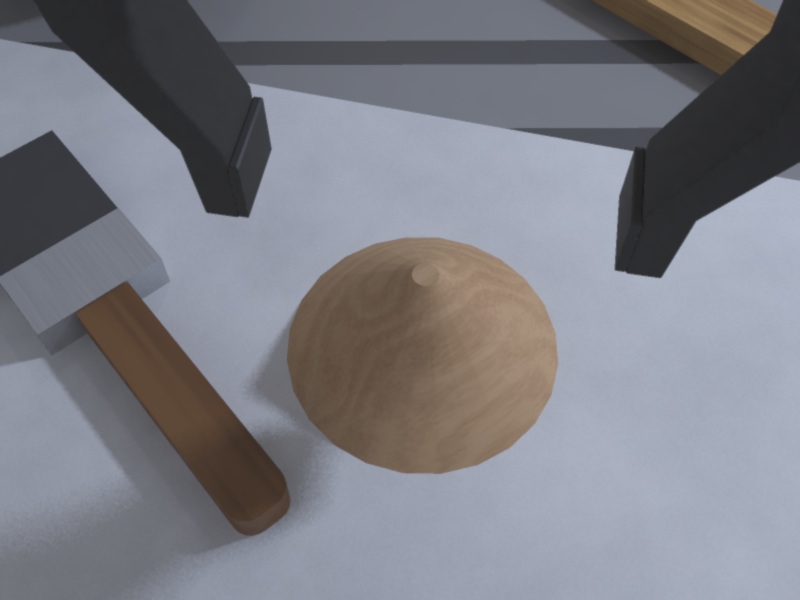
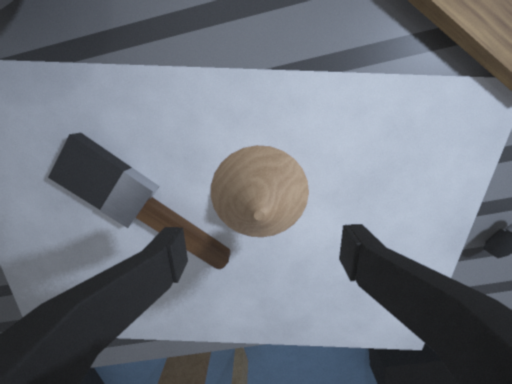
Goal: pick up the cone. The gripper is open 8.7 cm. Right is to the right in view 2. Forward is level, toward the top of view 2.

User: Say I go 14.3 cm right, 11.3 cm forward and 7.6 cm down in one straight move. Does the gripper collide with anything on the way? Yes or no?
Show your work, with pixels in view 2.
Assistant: Path of the gripper's tip: (262, 243) to (469, 43)
Height above the table: 7.2 cm to -0.4 cm
After 15.4 cm, a finger hits the wooden bar at (505, 60).
Answer: Yes
